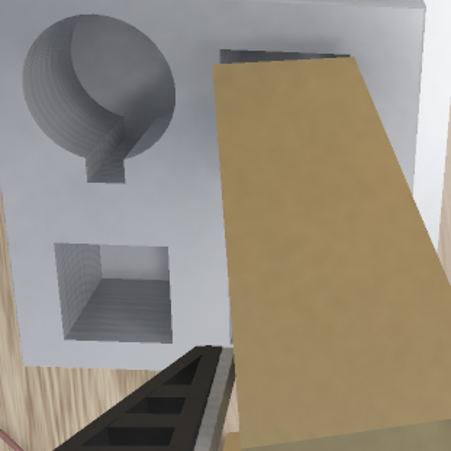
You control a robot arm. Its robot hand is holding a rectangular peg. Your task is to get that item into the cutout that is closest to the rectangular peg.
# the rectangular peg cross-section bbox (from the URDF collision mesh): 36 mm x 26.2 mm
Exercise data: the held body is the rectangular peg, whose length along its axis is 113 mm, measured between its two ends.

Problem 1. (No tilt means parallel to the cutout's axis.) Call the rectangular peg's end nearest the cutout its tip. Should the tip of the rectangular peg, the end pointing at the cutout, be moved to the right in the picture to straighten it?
Yes
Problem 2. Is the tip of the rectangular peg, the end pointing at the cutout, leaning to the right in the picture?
No
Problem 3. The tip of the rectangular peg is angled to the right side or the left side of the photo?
It is angled to the left side.
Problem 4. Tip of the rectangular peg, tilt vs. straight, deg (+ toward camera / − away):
9°
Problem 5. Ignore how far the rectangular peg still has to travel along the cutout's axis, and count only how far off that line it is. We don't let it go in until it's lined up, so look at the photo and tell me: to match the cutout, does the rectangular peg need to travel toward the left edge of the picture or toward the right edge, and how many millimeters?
Toward the left edge, 0.9 mm
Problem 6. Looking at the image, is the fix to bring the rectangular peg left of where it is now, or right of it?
The fix is to bring it left.
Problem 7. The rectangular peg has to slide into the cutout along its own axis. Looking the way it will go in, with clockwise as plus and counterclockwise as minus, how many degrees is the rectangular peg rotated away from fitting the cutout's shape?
-2°
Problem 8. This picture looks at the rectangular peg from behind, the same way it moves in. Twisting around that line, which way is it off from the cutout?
Counterclockwise.
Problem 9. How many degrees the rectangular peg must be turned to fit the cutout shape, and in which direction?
2° clockwise
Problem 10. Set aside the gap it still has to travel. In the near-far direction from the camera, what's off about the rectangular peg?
It's too near the camera.
